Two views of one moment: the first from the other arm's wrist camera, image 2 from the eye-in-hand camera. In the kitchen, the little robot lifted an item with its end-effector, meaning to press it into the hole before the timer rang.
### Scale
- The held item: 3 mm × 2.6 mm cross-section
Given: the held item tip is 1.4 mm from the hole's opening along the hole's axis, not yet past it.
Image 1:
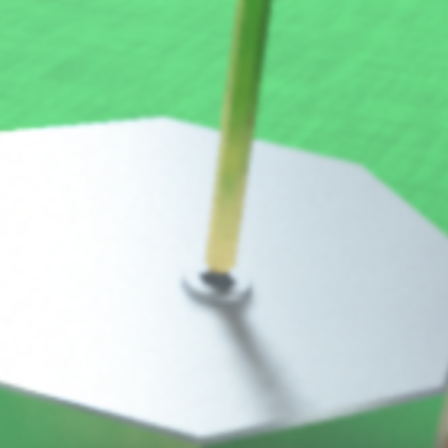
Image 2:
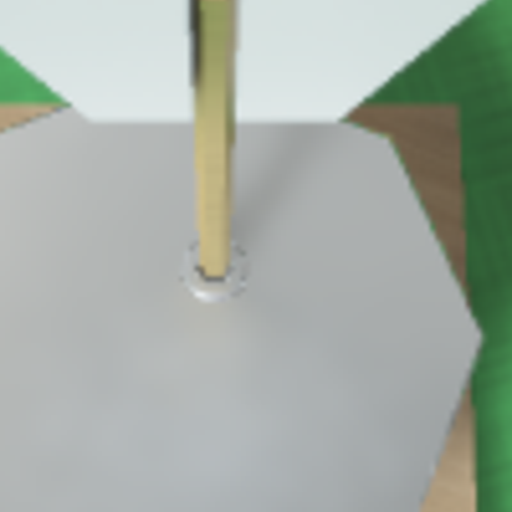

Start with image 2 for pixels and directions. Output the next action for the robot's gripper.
It's lined up and straight, so slide it straight in.
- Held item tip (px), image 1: (219, 266)
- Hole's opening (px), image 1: (217, 278)
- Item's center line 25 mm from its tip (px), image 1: (253, 7)
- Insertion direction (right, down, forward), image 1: [-0.11, 0.86, 0.51]
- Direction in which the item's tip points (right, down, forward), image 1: [-0.11, 0.86, 0.50]
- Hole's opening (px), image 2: (214, 267)
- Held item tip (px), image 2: (214, 264)
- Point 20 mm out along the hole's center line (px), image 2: (214, 213)
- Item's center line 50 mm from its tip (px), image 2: (214, 88)
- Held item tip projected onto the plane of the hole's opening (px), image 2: (214, 267)
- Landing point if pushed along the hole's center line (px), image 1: (217, 278)
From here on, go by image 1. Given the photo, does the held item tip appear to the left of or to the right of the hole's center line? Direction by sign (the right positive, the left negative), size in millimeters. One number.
0.0
